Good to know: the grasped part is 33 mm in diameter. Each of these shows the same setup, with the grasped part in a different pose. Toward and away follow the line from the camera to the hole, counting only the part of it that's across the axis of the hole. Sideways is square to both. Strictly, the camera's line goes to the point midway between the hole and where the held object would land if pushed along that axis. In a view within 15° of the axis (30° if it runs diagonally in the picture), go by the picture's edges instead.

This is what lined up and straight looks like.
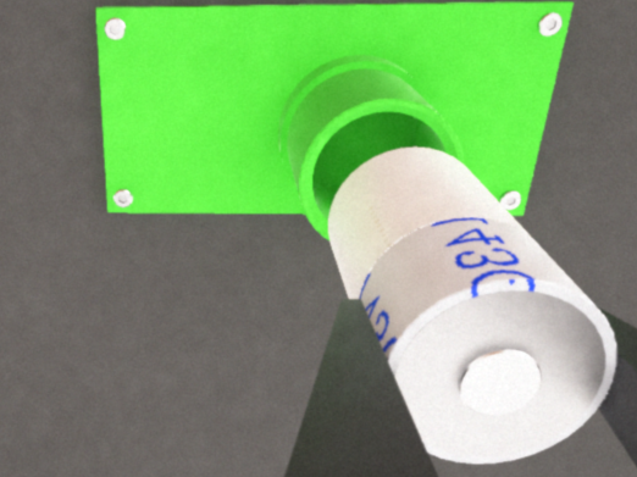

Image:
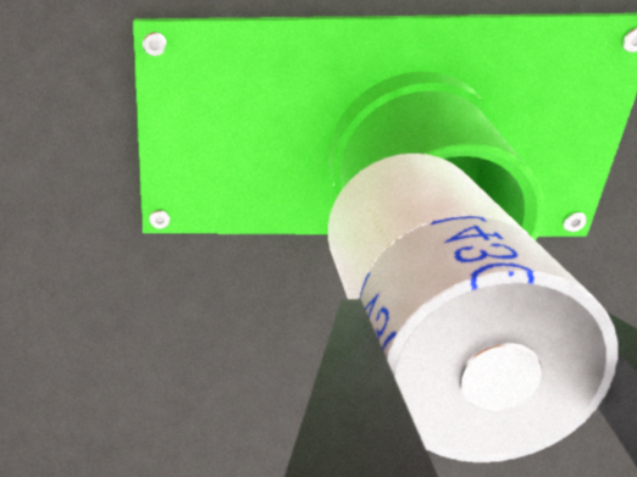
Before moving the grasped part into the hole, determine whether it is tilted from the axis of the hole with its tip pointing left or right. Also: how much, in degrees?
4 deg left

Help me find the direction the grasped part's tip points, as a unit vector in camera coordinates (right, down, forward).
[0.07, -0.45, 0.89]

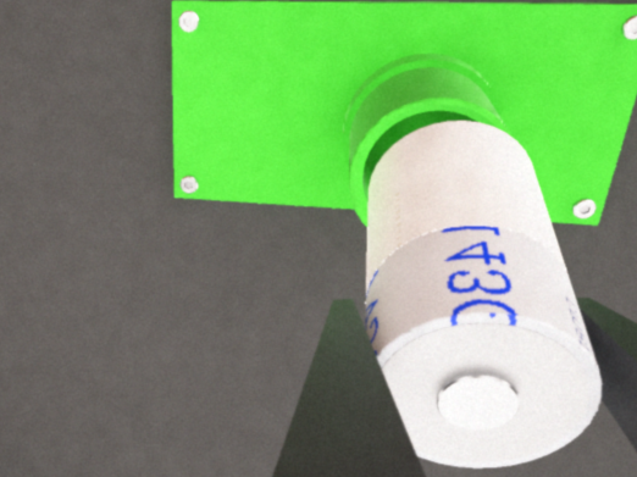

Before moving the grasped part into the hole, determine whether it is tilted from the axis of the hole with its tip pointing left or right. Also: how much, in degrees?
4 deg right

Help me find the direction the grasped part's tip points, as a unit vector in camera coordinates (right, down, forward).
[0.23, -0.62, 0.75]

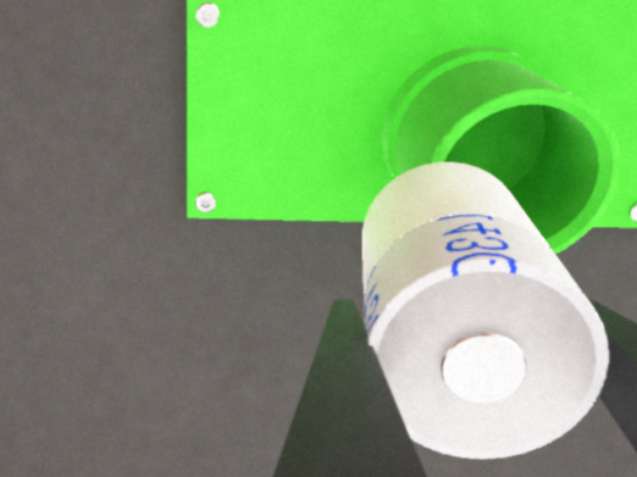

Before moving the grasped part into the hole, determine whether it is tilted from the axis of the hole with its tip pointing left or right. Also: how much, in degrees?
8 deg right

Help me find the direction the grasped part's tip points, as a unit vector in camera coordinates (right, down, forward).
[0.24, -0.39, 0.89]

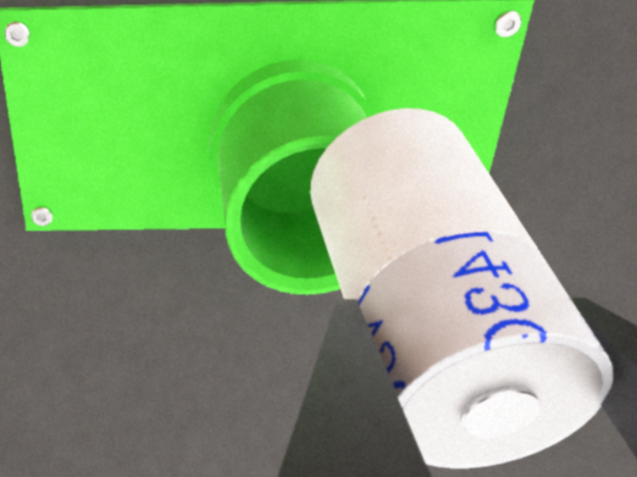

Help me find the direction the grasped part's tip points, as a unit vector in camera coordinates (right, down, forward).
[-0.05, -0.70, 0.72]

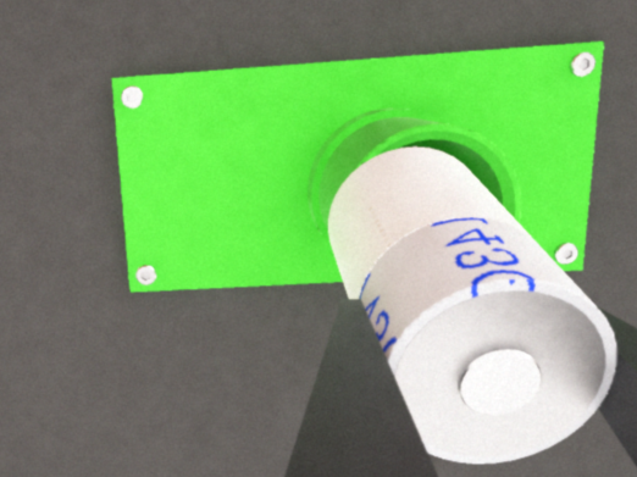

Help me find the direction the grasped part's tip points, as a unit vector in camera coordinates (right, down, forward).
[0.07, -0.48, 0.87]

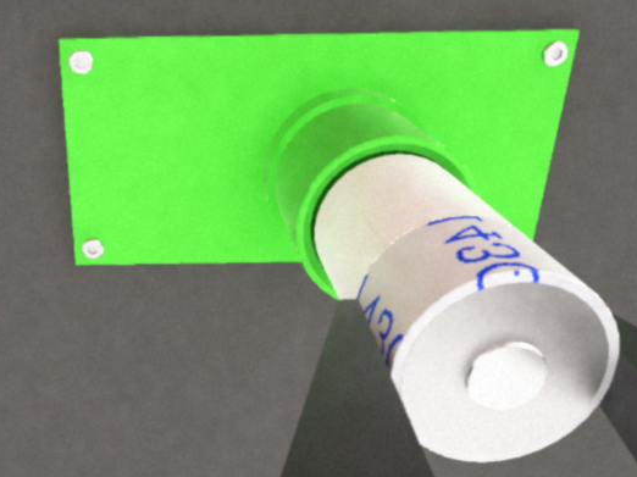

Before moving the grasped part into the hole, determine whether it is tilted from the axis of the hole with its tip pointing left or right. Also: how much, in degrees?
0 deg

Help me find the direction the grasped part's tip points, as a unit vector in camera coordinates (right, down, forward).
[0.01, -0.44, 0.90]
